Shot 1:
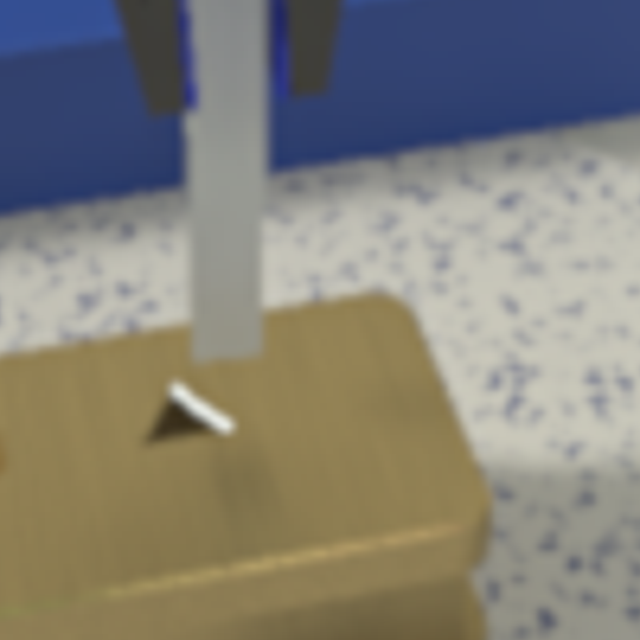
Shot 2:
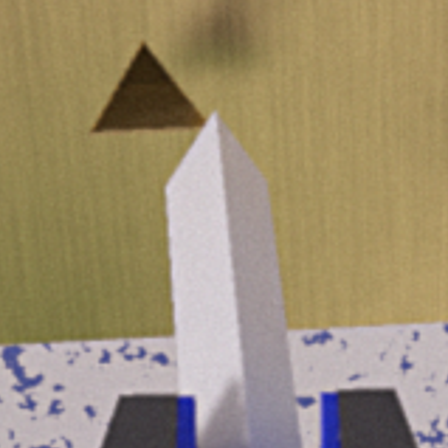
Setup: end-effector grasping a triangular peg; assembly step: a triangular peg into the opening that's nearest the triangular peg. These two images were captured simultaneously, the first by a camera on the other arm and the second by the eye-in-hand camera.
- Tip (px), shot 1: (223, 345)
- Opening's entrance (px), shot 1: (180, 419)
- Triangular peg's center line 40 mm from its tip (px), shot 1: (222, 24)
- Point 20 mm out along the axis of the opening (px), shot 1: (165, 278)
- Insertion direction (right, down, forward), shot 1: [0.04, 0.74, 0.67]
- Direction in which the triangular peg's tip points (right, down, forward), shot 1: [-0.03, 0.75, 0.67]
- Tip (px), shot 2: (216, 160)
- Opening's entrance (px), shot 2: (148, 102)
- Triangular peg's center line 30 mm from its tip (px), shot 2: (241, 412)
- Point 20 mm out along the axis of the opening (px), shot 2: (138, 248)
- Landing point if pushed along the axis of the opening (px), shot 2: (217, 95)
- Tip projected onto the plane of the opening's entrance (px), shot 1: (229, 409)

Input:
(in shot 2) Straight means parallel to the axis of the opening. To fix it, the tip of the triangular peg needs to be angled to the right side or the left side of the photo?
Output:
It needs to be angled to the right side.

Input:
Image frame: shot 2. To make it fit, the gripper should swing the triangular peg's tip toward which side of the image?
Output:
Right

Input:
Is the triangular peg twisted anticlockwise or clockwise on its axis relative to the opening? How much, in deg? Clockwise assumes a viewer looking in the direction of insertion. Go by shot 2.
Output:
Clockwise, 2°

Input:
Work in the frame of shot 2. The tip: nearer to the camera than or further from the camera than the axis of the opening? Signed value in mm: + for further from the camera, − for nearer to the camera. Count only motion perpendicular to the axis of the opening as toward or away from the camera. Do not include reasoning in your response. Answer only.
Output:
-0.9

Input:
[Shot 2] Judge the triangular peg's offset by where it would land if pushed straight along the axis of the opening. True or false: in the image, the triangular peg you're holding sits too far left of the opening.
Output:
False

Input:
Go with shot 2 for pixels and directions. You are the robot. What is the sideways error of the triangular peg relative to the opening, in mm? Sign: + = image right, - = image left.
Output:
+5.5 mm
